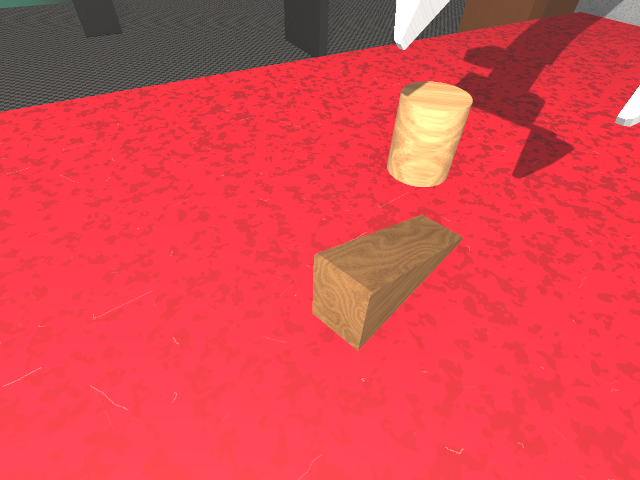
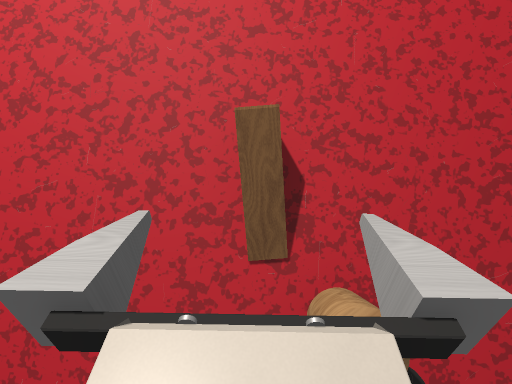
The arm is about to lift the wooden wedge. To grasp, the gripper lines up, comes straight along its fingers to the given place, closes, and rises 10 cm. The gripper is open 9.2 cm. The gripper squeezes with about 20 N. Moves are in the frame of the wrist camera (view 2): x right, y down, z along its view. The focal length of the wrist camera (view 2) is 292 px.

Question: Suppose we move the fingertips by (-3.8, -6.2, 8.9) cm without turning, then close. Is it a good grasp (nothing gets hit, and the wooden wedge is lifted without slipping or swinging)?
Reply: No.

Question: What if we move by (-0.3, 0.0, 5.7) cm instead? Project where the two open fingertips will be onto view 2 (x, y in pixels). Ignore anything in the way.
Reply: (179, 207) and (323, 209)

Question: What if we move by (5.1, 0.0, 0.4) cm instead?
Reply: (266, 214) and (471, 217)
